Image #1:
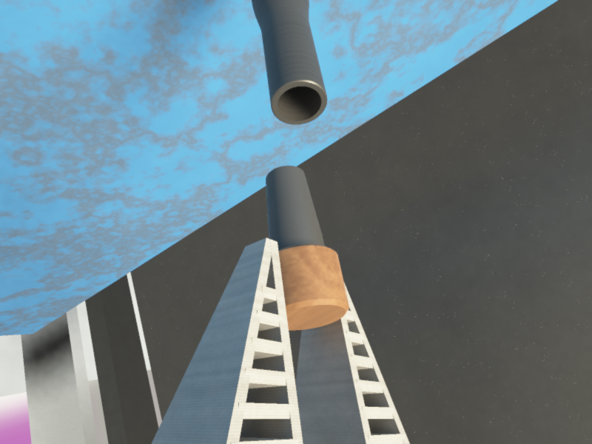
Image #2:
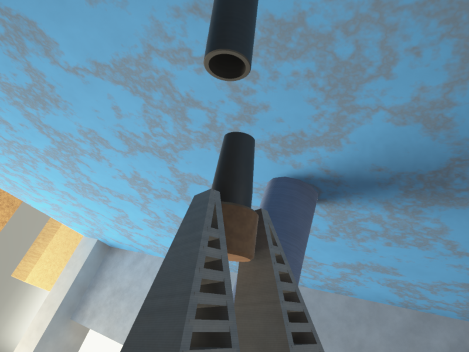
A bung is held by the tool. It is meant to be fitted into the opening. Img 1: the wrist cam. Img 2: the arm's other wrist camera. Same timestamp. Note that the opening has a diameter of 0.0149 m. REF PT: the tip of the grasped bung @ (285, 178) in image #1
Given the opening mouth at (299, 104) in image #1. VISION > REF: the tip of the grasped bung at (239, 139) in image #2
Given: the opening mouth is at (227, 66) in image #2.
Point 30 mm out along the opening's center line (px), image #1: (312, 174)
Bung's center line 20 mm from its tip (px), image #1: (295, 238)
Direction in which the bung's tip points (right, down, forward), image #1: [-0.15, -0.85, 0.51]
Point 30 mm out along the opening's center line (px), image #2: (217, 134)
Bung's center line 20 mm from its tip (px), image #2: (231, 191)
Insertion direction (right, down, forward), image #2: [0.11, -0.93, 0.34]
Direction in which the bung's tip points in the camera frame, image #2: [0.14, -0.92, 0.36]
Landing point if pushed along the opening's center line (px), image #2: (247, 69)
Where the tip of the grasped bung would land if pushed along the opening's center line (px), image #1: (275, 105)

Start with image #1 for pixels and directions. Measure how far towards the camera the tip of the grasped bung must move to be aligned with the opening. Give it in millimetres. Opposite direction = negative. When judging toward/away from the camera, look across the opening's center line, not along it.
-1

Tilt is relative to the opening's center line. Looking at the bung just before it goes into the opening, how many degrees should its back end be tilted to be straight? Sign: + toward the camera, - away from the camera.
+2°

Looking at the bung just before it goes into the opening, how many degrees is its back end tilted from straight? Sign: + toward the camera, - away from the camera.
-2°

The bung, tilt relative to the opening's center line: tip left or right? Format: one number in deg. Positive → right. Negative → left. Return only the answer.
-1
